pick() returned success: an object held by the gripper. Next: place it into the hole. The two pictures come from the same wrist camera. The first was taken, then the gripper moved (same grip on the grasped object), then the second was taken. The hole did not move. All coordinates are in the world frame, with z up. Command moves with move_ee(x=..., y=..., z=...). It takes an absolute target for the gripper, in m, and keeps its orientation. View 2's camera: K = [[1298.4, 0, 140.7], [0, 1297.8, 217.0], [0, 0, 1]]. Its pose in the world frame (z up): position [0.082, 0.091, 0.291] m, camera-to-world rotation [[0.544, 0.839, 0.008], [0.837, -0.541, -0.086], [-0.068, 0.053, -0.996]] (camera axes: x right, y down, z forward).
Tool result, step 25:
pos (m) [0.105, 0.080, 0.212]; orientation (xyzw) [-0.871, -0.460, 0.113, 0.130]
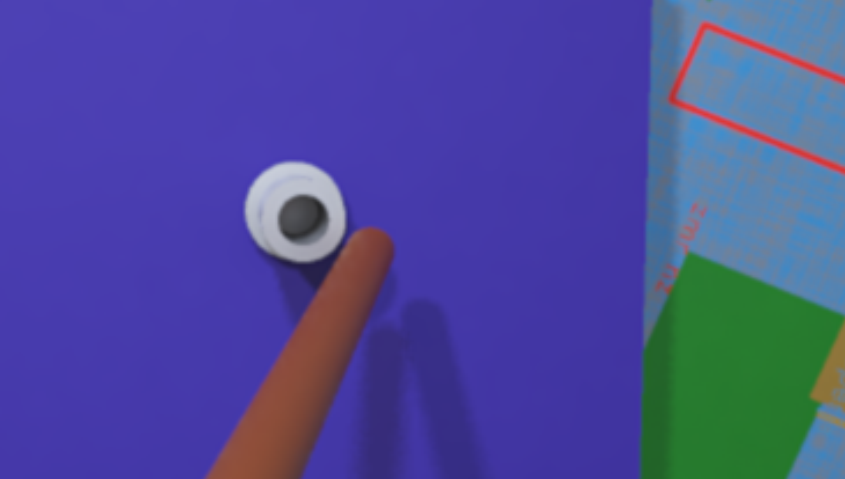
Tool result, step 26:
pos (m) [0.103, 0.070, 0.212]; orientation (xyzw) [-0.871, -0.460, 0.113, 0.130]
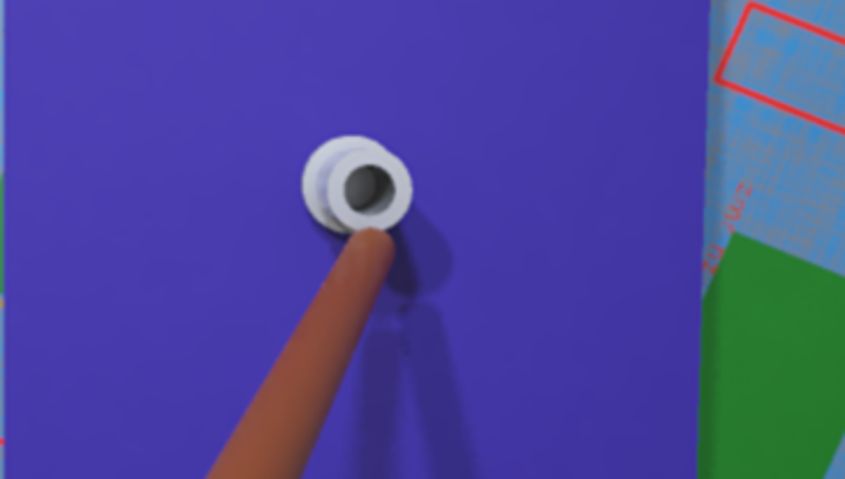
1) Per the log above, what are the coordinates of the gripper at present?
[0.103, 0.070, 0.212]

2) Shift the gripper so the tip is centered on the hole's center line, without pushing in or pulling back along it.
move_ee(x=0.096, y=0.075, z=0.212)

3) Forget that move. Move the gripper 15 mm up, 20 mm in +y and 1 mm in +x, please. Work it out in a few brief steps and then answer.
Now at [0.103, 0.070, 0.212]
Move by [0.001, 0.020, 0.015]
x: 0.103 + 0.001 = 0.104
y: 0.070 + 0.020 = 0.090
z: 0.212 + 0.015 = 0.227
Final answer: move_ee(x=0.104, y=0.090, z=0.227)

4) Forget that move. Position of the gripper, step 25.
[0.105, 0.080, 0.212]
